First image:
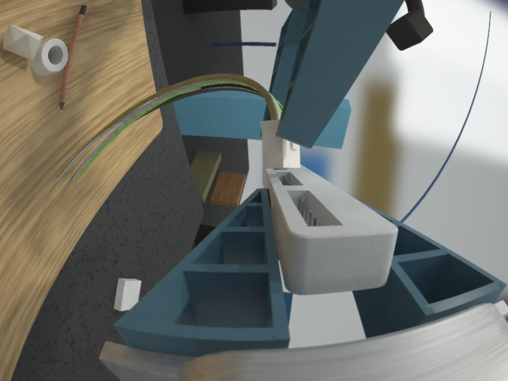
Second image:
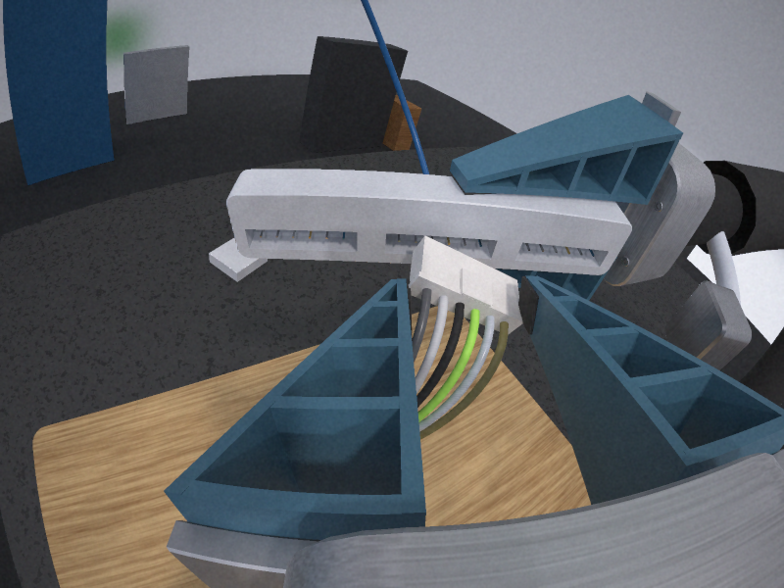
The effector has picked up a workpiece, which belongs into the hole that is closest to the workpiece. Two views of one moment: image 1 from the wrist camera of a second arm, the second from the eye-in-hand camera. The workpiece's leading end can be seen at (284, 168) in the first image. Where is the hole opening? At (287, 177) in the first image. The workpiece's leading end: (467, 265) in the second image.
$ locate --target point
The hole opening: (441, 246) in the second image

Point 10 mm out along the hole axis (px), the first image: (287, 158)
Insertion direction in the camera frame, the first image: [0.00, 0.98, 0.22]
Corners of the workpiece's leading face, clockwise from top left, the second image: (425, 235), (517, 279), (503, 292), (413, 250)
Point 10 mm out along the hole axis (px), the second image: (444, 266)
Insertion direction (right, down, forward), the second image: [-0.02, -0.75, 0.66]
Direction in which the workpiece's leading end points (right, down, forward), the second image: [0.12, -0.76, 0.64]
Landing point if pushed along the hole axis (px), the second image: (464, 253)
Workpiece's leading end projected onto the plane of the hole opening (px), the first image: (284, 181)
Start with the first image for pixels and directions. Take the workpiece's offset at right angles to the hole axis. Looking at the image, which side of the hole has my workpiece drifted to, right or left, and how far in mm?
Left, 1.5 mm
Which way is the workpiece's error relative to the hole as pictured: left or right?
Left
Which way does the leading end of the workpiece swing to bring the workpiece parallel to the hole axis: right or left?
Left
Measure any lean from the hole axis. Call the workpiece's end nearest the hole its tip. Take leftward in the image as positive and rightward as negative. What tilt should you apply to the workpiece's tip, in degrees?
3°
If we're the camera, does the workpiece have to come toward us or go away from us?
away from us
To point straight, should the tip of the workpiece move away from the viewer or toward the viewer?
away
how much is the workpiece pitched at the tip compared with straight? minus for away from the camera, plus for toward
+8°
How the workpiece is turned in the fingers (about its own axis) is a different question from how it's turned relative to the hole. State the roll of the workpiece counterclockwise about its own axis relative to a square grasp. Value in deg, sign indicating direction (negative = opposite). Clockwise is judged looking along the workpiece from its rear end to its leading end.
-27
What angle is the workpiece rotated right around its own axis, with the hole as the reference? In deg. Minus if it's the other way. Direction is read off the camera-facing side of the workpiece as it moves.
-21
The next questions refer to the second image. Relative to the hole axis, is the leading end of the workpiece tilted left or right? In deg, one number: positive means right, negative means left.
8
